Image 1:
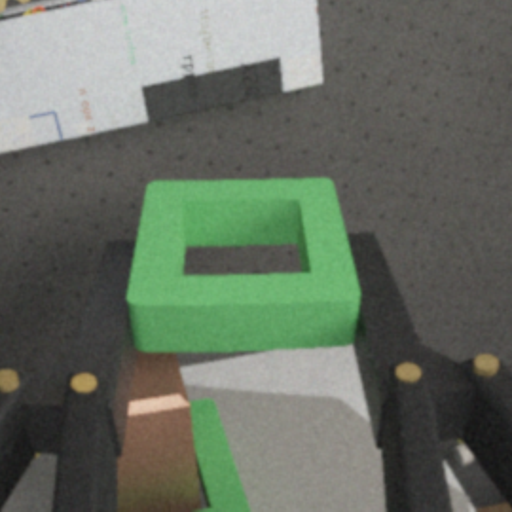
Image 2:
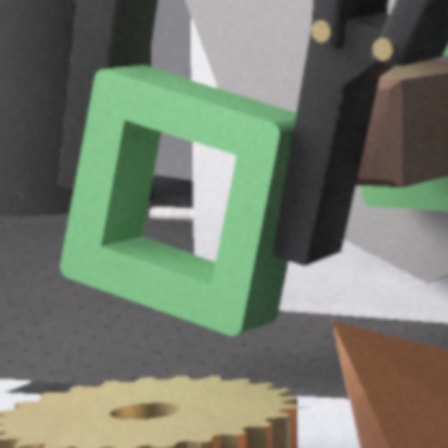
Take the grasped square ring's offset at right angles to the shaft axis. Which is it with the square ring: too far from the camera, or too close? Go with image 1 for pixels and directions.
Too far from the camera, 17.8 mm.
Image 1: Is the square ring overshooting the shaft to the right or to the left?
right
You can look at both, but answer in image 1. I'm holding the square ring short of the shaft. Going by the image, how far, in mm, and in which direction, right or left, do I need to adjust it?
28.9 mm, left
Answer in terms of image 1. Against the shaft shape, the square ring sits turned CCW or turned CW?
CW
